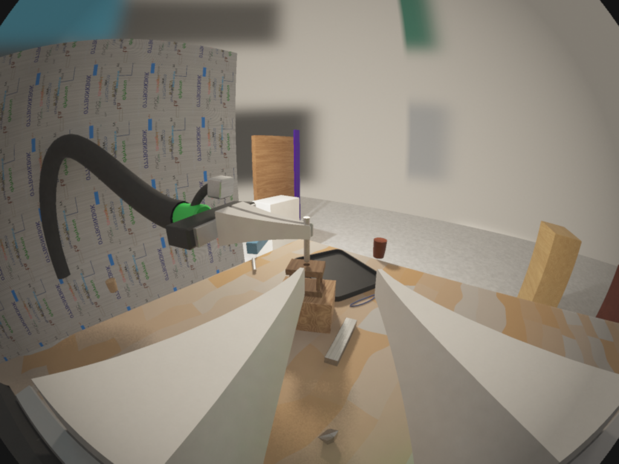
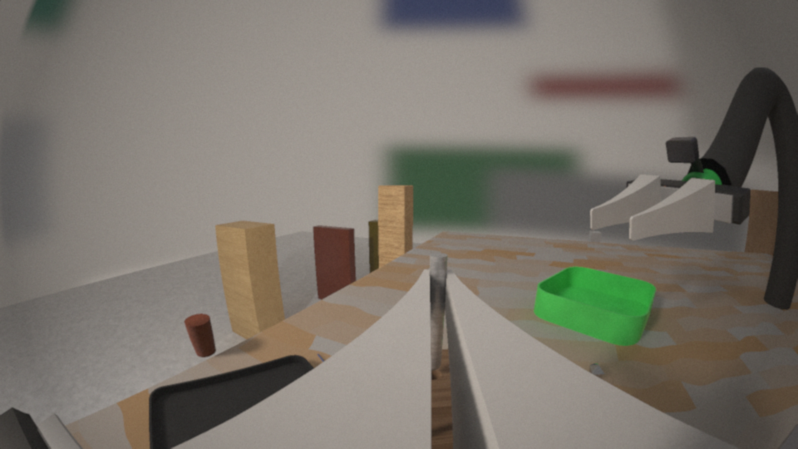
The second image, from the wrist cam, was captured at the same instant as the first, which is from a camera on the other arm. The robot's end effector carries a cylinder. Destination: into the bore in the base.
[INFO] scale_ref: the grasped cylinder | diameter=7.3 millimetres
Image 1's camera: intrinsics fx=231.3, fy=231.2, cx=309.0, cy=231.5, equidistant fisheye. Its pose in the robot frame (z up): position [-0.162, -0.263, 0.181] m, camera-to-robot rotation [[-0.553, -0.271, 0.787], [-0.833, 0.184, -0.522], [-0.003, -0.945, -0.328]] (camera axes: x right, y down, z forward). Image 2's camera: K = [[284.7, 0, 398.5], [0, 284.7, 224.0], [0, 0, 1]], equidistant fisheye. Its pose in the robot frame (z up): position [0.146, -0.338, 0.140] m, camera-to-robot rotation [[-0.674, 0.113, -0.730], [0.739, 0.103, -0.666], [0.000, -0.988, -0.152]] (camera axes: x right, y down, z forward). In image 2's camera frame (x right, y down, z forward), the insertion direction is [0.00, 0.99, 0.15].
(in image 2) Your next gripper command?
It's lined up and straight, so slide it straight in.
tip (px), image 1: [306, 262]
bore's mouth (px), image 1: [306, 264]
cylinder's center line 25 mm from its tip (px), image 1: [306, 243]
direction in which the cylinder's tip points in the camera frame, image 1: [0.00, 0.94, 0.33]
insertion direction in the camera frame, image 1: [0.00, 0.94, 0.33]
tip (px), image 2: [432, 368]
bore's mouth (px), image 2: [432, 374]
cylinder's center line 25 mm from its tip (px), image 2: [435, 324]
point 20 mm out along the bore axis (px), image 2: [434, 340]
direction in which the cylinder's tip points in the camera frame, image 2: [0.00, 0.99, 0.15]
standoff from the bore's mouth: 3 mm
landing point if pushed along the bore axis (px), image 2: [432, 373]
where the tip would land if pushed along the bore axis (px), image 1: [306, 264]
